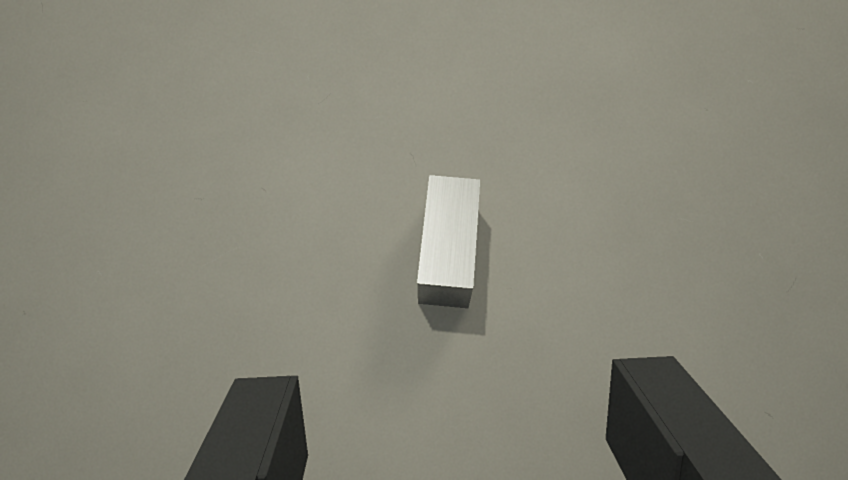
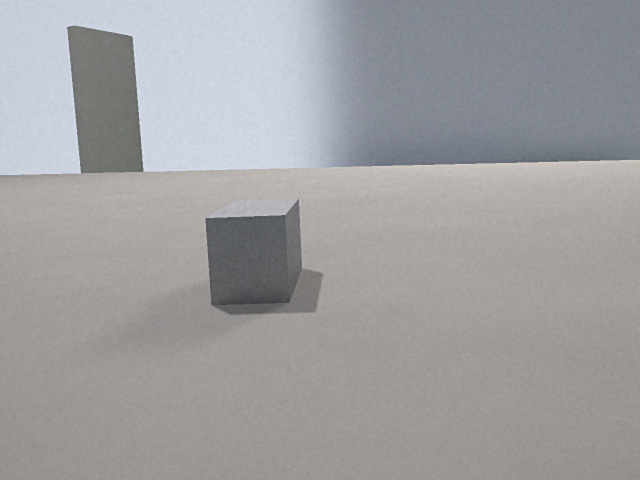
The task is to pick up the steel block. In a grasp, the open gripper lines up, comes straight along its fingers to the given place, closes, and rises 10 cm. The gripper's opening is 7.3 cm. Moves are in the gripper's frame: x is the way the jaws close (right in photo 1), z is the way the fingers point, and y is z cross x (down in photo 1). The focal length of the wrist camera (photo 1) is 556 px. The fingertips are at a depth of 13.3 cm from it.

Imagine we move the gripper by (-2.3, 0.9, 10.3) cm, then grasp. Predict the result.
A finger hits the steel block on the way in.

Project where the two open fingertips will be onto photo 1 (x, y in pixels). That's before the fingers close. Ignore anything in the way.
(291, 281) and (465, 273)

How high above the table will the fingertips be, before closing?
1.5 cm

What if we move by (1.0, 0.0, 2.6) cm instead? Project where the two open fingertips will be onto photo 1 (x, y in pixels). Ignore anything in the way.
(354, 356) and (610, 343)

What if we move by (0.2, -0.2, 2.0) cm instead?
(321, 365) and (589, 351)

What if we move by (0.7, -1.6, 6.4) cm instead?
(352, 255) and (567, 245)

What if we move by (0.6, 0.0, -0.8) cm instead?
(325, 435) and (646, 418)

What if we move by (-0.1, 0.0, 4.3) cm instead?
(322, 328) and (555, 317)

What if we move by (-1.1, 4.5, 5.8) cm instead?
(312, 421) and (513, 411)

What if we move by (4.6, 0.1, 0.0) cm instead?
(494, 408) and (793, 392)
